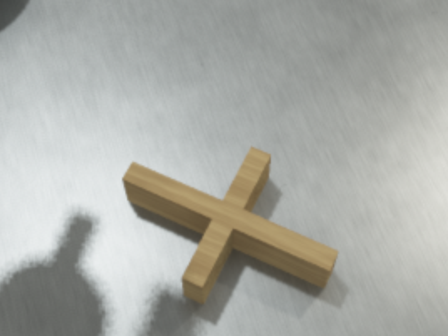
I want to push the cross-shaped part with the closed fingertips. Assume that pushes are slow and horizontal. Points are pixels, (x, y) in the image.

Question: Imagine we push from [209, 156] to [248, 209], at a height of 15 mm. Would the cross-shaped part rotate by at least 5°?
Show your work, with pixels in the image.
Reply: In the image, it goes mostly down.
The center of mass is at [227, 224].
The push's line passes right of the center of mass.
Pushing down, right of the center of mass, turns it clockwise.
Answer: Yes.
